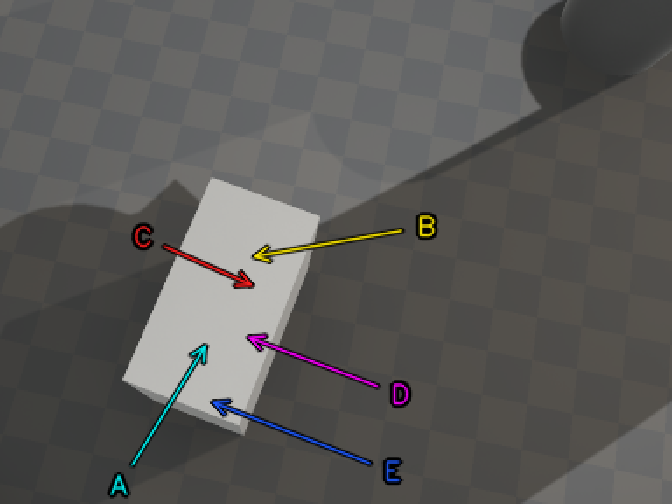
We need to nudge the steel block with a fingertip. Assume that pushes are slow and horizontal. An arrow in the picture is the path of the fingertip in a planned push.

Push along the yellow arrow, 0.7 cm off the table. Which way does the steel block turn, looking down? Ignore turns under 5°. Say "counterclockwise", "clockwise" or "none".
counterclockwise
